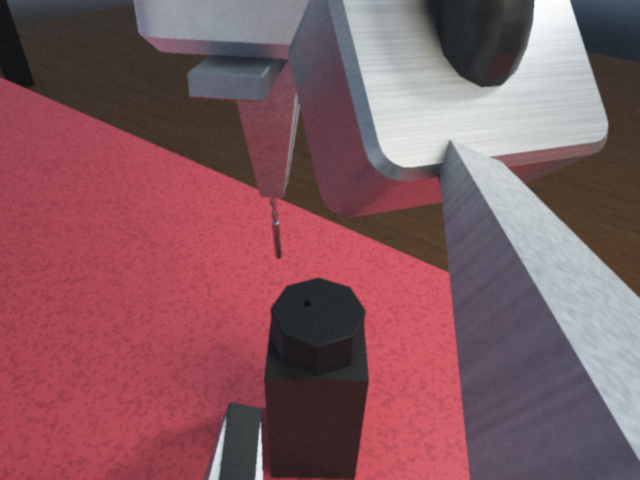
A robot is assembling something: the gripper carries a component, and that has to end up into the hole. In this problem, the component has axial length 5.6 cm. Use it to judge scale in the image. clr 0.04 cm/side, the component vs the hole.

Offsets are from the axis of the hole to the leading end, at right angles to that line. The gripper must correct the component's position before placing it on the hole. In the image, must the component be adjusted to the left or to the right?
To the right
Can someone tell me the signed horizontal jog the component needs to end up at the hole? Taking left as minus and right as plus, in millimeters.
+13.1 mm
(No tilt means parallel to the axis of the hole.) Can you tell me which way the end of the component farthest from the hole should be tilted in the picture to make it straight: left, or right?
Right
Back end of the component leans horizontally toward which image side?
Left
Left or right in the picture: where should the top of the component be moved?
Right
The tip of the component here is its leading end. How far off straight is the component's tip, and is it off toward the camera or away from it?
13°, away from the camera
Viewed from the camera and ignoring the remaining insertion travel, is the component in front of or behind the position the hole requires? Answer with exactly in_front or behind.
behind
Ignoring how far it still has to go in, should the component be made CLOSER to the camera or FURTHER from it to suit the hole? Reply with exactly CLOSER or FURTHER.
CLOSER
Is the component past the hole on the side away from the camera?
Yes
